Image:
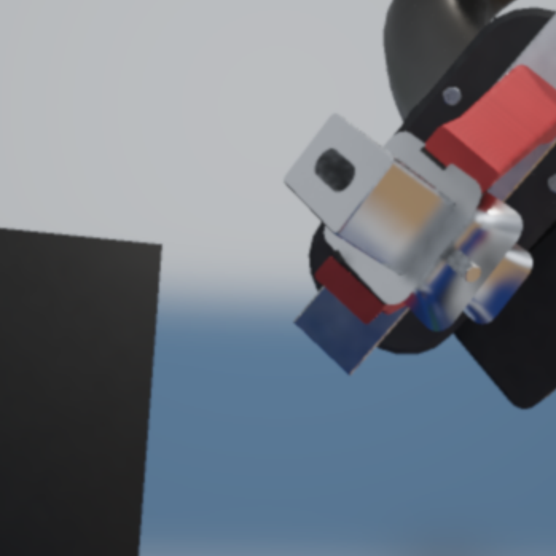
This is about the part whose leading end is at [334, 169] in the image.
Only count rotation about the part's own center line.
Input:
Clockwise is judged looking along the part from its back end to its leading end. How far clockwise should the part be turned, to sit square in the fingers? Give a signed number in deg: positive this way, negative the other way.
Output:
-8
